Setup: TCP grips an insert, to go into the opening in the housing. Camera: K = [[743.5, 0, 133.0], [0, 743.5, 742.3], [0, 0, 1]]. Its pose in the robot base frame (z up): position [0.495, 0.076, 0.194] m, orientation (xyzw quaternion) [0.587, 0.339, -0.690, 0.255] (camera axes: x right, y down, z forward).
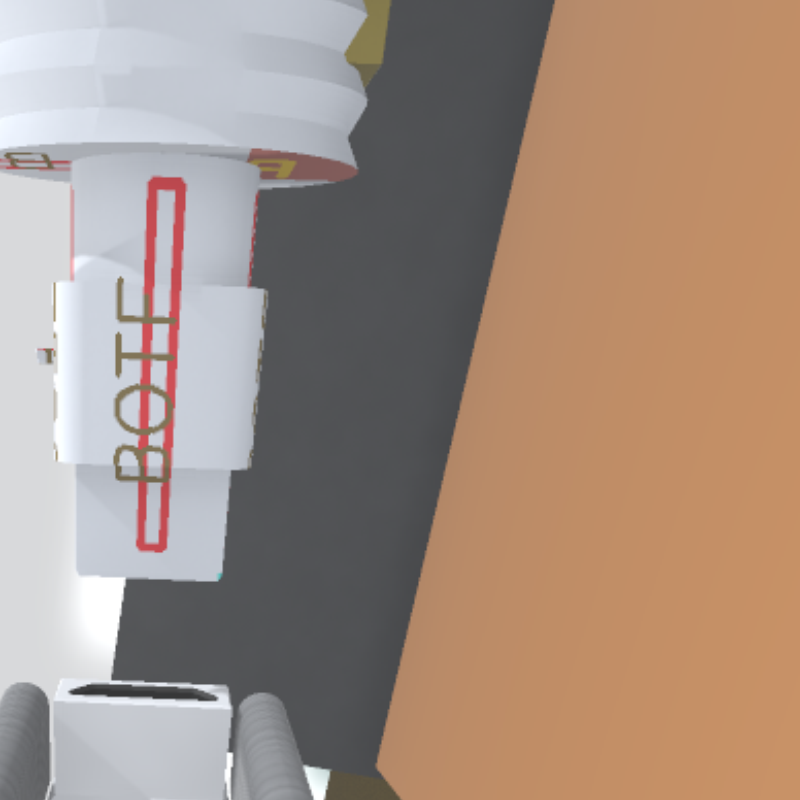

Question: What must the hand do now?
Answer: It's lined up and straight, so slide it straight in.
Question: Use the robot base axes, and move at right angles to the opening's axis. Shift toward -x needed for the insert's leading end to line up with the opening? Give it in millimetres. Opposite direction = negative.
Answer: -0.4
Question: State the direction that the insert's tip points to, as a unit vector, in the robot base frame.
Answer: [0.40, -0.91, -0.08]
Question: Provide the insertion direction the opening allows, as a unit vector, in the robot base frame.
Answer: [0.39, -0.92, -0.08]
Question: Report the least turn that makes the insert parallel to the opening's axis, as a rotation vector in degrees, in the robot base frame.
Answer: [0, 0, 0]
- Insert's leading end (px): [148, 576]
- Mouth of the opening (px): [143, 691]
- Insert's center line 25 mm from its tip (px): [155, 414]
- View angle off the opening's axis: 67°
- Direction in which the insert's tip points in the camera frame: [-0.03, 0.90, 0.44]
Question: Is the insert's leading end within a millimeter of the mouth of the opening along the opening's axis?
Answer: No
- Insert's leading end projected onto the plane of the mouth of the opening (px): [143, 690]
